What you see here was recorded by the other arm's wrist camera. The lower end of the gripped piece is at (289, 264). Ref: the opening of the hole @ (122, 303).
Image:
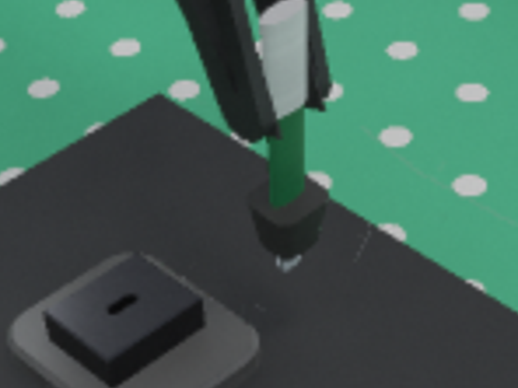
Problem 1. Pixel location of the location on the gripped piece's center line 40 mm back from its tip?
(284, 65)
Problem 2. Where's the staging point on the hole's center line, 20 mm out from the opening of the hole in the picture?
(103, 204)
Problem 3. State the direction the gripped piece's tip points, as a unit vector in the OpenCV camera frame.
[0.00, 0.63, 0.78]
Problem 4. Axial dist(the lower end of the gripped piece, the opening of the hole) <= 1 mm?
yes
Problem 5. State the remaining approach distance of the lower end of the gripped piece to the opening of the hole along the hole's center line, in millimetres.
0.2 mm
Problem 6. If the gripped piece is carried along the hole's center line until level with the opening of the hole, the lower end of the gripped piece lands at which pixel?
(290, 265)
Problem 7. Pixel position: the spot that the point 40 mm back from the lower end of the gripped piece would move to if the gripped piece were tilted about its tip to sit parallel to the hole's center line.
(272, 51)
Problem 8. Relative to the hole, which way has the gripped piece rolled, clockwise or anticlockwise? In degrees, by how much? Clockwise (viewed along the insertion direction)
Unclear from this view: probably between 12° clockwise and 25° anticlockwise. I'd look again from closer, or from another side.
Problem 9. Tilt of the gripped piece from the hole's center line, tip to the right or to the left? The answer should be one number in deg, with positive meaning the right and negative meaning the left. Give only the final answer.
-2
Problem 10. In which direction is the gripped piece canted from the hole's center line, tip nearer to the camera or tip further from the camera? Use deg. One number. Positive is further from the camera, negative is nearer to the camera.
5
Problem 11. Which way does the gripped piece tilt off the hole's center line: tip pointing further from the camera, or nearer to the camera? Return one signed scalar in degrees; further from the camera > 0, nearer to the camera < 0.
5
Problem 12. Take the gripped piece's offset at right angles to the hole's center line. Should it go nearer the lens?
Yes
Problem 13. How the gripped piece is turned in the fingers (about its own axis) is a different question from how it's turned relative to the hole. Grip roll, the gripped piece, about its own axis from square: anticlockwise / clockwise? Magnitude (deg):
Can't tell exactly from this view: probably between 12° clockwise and 25° anticlockwise. I'd look again from closer, or from another side.
